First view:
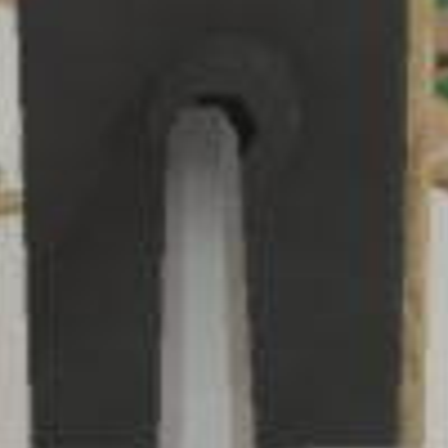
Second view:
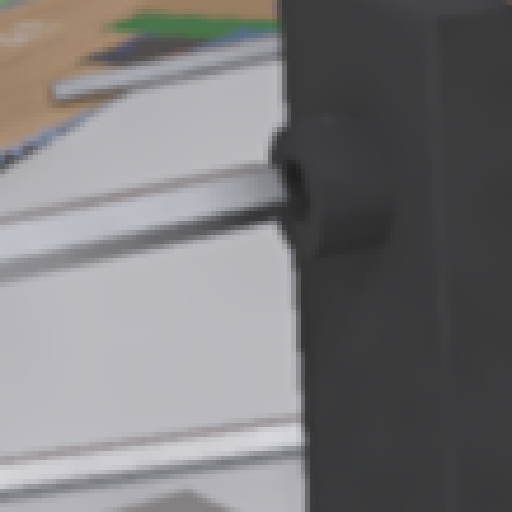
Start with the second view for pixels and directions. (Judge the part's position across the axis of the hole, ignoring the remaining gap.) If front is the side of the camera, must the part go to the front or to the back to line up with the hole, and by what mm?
To the front, 1 mm.
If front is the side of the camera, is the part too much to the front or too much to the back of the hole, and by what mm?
Too much to the back, 1 mm.
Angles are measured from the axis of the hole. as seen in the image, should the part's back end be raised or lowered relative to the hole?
it should be raised.
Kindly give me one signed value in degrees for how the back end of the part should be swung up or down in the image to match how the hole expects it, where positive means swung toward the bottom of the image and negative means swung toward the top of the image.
-2.2°
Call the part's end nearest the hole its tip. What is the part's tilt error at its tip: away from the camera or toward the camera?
The tip is off by 7.9° away from the camera.
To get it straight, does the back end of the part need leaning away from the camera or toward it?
Away from the camera
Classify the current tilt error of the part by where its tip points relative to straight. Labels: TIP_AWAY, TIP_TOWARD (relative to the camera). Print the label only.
TIP_AWAY
